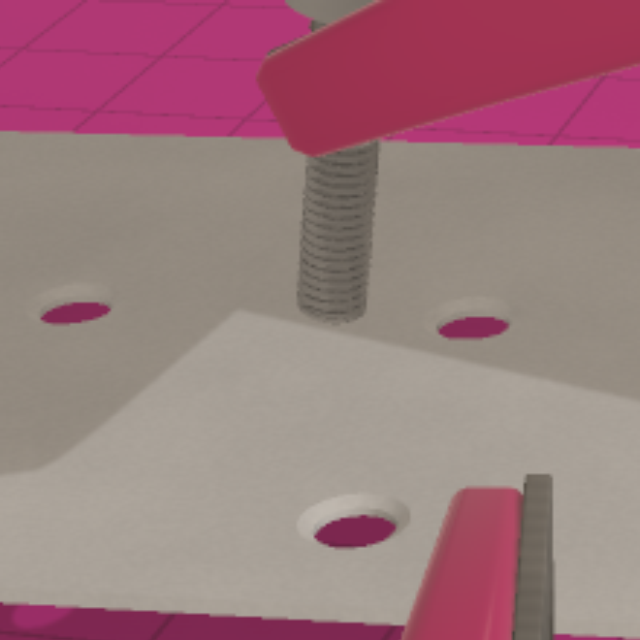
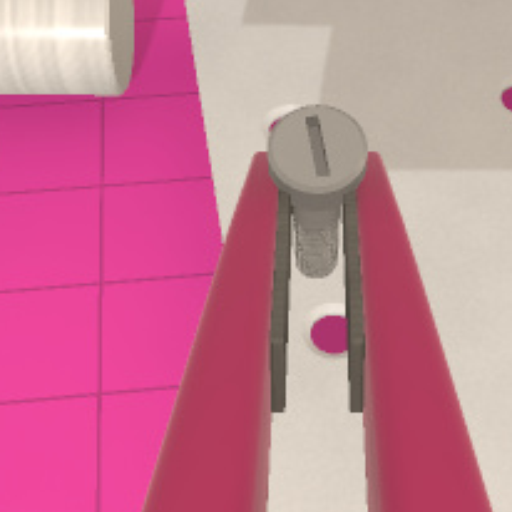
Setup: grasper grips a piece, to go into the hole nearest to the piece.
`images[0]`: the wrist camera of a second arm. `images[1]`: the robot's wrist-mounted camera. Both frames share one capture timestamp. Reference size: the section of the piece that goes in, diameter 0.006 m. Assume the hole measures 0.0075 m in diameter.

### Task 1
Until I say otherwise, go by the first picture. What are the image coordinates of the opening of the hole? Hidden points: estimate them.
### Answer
(354, 520)
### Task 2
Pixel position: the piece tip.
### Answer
(331, 307)
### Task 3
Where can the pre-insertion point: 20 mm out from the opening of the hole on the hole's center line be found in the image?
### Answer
(328, 314)
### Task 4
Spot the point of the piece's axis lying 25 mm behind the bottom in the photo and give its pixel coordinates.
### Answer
(352, 29)
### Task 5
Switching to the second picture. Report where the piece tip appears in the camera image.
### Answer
(316, 260)
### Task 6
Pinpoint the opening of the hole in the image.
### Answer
(334, 330)
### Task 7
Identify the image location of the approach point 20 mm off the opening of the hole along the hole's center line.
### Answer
(335, 257)
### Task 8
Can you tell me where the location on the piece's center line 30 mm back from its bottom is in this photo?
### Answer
(317, 157)
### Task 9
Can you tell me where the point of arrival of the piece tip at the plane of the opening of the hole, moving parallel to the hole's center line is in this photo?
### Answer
(316, 341)
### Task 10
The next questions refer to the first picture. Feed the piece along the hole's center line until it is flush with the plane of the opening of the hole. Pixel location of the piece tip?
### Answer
(359, 537)
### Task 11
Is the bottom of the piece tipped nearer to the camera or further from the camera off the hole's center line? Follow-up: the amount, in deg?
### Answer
Further, 5 degrees
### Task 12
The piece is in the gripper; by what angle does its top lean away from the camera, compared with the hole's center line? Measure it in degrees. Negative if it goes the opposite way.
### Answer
-5
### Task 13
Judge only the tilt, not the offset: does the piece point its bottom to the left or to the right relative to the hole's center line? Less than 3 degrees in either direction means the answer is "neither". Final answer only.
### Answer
Left
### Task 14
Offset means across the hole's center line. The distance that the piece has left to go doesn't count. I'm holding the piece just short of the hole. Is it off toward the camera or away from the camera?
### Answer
It's off toward the camera.
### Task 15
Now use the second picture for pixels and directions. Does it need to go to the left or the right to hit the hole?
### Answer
right
